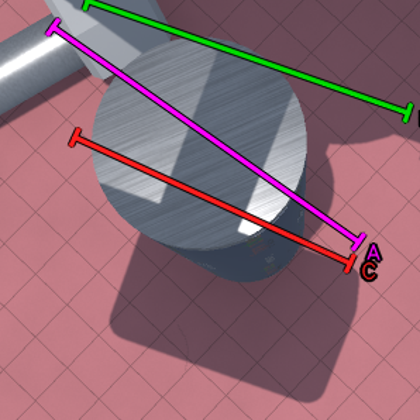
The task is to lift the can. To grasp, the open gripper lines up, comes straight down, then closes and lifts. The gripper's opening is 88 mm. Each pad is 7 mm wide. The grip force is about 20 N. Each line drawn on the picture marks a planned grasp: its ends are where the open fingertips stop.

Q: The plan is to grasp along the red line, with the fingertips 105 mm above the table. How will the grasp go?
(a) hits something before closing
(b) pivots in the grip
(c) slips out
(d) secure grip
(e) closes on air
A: d
